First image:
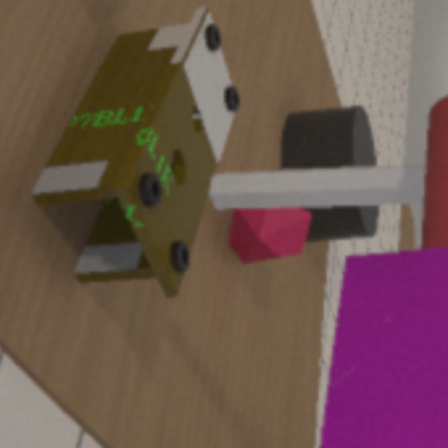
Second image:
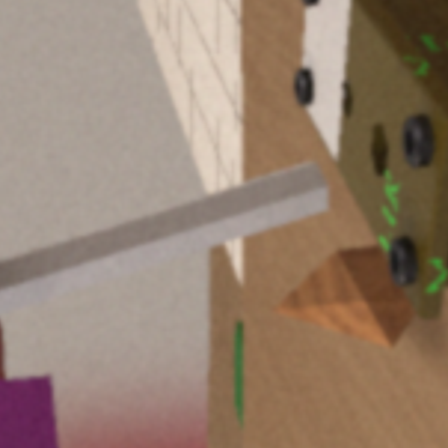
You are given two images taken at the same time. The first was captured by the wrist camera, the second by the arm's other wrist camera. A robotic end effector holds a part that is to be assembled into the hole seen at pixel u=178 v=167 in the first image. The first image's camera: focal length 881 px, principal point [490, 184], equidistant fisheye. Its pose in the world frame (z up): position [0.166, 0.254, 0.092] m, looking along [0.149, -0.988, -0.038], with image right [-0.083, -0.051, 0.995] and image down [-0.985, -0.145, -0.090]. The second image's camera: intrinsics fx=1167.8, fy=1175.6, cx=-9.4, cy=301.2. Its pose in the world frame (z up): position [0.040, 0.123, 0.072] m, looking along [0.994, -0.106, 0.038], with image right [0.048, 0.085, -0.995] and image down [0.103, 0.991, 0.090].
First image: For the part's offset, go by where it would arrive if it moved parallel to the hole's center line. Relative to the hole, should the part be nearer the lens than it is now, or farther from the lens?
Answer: Farther
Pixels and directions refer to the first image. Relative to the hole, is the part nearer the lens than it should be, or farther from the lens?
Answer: Nearer
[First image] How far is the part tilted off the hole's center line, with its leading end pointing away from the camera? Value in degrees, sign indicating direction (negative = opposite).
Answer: 14
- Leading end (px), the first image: [219, 191]
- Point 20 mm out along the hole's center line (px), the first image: [272, 157]
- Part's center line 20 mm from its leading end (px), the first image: [310, 187]
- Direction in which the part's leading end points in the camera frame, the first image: [-0.96, 0.03, 0.27]
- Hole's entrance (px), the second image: [379, 150]
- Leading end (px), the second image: [317, 185]
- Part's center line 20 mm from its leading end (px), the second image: [174, 231]
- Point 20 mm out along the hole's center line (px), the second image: [233, 164]
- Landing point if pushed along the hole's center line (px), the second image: [398, 178]
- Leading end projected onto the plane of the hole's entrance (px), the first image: [169, 195]
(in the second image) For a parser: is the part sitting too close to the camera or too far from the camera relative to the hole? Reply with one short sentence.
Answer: It is too close to the camera.
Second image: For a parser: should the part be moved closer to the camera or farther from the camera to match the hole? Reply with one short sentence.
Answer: It should be moved farther from the camera.
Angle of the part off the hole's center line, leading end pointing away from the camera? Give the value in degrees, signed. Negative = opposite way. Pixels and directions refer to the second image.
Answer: 8
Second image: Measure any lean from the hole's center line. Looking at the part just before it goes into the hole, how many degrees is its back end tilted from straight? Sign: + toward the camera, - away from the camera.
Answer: +8°
